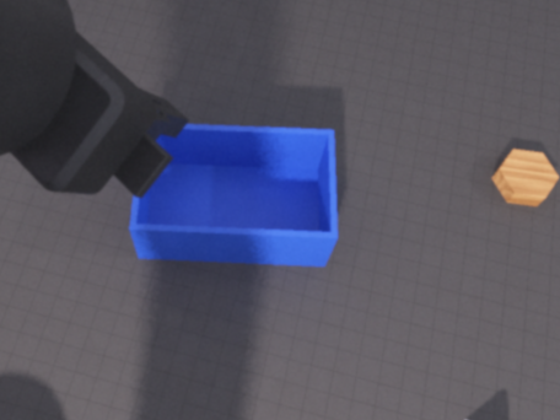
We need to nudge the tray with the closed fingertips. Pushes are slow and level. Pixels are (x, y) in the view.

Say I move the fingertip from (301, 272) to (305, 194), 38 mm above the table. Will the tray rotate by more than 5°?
Yes.
